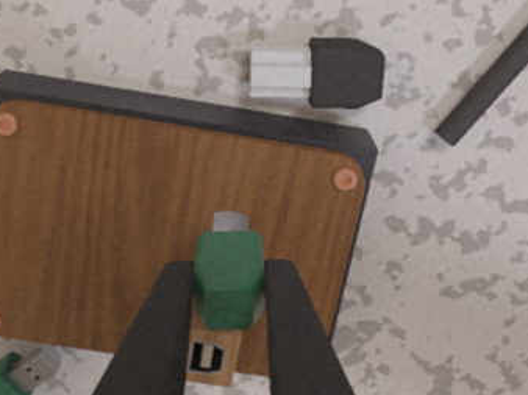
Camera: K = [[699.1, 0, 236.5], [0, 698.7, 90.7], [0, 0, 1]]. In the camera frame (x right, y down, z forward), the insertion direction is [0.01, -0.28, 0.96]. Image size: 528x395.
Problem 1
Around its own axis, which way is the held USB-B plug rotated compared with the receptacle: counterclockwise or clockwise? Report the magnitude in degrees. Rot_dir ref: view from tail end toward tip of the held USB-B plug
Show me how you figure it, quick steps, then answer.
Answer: Across its tip, its midline runs from (214, 228) to (248, 227)
Matched to the receptacle, that would run from (215, 225) to (248, 230)
So it's rolled about 11° counterclockwise
Answer: 11° counterclockwise
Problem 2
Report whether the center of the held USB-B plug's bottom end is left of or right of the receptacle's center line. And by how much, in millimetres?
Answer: 3.9 mm right
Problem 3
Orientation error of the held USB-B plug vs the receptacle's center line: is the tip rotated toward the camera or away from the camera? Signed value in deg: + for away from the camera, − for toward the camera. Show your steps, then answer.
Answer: If it were straight, the held USB-B plug would be seen about 28° from end-on
It's seen about 29° from end-on
Its tail end leans 29 - 28 = 1° away from the camera, so its tip points toward the camera
Answer: -1
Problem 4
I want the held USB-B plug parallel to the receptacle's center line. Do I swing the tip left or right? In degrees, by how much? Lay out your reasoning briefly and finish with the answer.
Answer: Tip at (231, 227)
20 mm back along its center line: (229, 279)
If it were straight, that would be at (230, 277)
The difference has a component of 0.2 px left
At about 5.29 px/mm, that's 0.2 / 5.29 = 0.0 mm
Its tail end leans asin(0.0 / 20) = 0° that way
Answer: 0°
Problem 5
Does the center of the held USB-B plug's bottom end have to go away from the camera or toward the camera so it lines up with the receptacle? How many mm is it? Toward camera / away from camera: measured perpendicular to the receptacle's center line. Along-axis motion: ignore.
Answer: 39.3 mm away
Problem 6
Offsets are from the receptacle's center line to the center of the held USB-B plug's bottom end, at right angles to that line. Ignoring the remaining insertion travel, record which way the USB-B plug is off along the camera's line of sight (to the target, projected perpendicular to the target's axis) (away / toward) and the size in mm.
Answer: Toward, 39.3 mm
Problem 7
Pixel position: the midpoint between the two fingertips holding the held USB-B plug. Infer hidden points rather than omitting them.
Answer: (229, 269)
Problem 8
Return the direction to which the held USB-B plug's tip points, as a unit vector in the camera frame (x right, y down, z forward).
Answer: [0.01, -0.30, 0.95]
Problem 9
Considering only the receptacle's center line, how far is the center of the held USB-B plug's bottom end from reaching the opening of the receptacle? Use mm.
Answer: 7.6 mm
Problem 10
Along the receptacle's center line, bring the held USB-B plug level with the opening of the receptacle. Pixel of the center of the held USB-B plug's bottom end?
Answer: (232, 212)
